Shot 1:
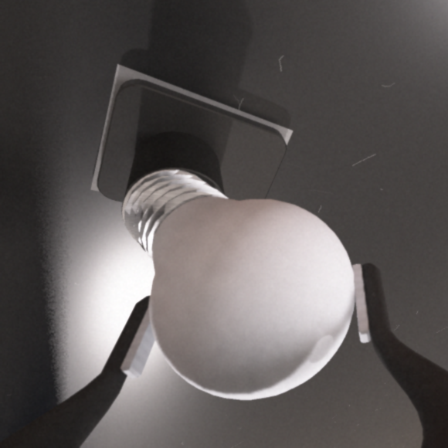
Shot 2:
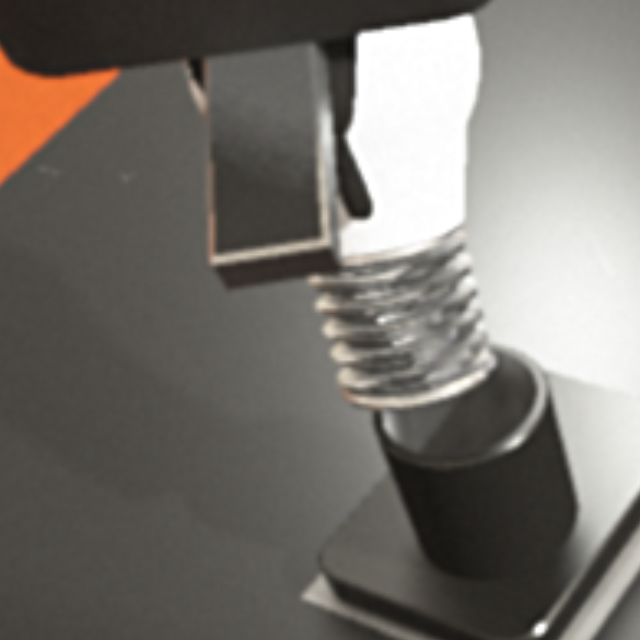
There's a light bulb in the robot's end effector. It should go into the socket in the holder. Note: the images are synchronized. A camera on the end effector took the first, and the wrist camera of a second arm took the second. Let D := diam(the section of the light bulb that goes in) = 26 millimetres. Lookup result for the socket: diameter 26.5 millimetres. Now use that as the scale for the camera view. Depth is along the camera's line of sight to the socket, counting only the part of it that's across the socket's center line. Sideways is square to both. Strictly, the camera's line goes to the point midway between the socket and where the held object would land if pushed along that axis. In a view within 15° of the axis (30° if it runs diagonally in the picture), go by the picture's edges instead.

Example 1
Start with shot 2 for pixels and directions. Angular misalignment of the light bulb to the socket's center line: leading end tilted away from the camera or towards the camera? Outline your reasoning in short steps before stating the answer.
If it were straight, the light bulb would be seen about 49° from end-on
It's seen about 72° from end-on
Its tail end leans 72 - 49 = 23° away from the camera, so its leading end points towards the camera
Answer: towards

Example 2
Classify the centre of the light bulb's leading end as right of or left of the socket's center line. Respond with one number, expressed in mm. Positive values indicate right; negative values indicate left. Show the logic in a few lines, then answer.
Leading end at [420, 382], socket at [460, 400]
Gap along the axis ≈ 6.1 mm
Pushed straight in, it lands at [429, 408]
Its miss has a component of 32.1 px left
Scale that way ≈ 6.01 px/mm
Offset = 32.1 / 6.01 = 5.3 mm
Answer: -5.3
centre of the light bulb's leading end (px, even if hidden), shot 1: [168, 206]
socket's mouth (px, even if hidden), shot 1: [178, 208]
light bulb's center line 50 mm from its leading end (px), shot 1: [253, 285]
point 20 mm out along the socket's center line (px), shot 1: [177, 245]
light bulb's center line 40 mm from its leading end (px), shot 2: [358, 144]
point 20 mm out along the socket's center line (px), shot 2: [432, 312]
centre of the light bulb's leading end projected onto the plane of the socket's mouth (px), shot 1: [168, 196]
